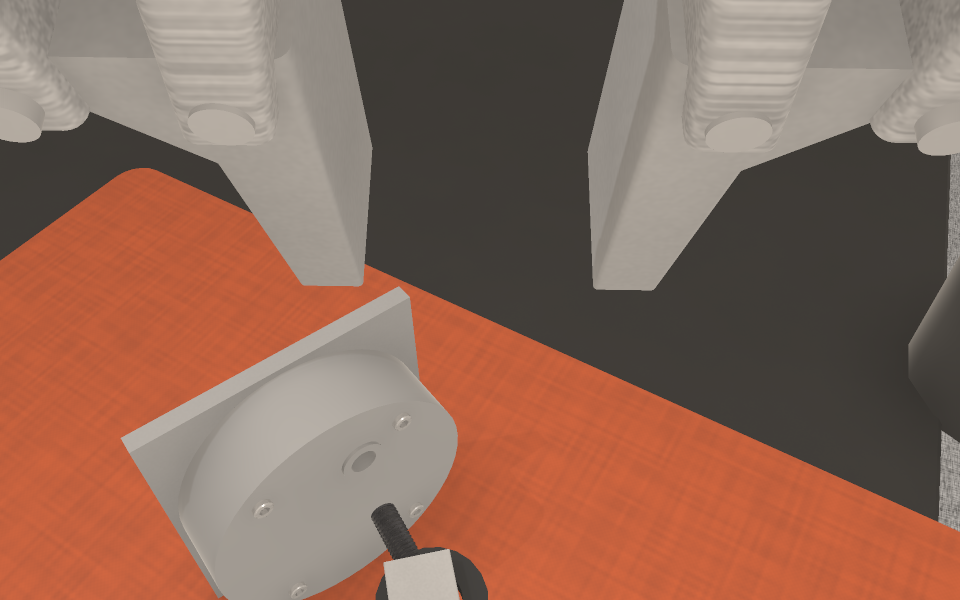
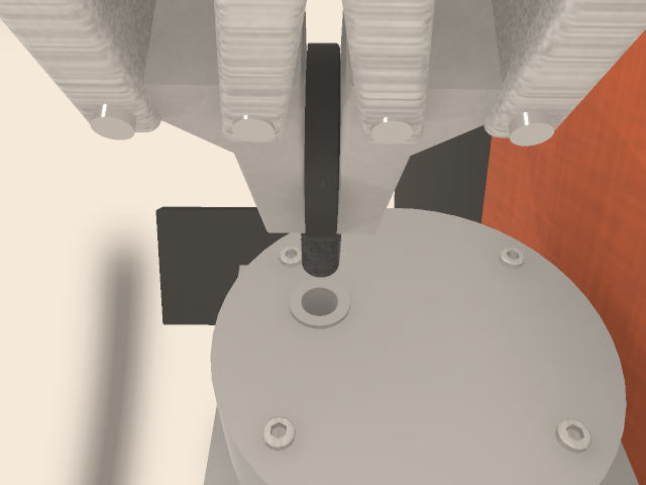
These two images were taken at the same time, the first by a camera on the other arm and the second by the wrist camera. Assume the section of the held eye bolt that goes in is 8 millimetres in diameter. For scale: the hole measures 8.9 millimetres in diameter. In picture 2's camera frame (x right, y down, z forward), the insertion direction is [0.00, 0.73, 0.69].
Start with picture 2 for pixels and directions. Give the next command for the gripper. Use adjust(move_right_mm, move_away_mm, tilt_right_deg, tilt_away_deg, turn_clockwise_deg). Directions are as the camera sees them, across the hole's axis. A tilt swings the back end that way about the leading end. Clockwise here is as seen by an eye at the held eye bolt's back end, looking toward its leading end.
adjust(-0.3, 4.6, -1, 8, 0)
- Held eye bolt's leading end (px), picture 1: (382, 511)
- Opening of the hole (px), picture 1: (363, 461)
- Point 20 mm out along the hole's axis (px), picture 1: (399, 507)
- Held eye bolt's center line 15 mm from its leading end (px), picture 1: (404, 552)
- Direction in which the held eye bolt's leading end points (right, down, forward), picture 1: [-0.49, -0.65, 0.58]
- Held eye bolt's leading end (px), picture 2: (320, 263)
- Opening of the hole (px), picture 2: (319, 301)
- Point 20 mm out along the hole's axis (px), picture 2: (319, 239)
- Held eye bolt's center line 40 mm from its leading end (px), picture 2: (322, 105)
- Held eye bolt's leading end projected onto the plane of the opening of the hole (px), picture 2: (320, 316)
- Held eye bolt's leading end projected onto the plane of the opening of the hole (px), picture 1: (351, 470)
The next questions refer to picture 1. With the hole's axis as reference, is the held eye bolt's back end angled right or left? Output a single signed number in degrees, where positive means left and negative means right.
8
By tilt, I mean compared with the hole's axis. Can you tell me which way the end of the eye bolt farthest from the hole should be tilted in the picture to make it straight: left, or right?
Right
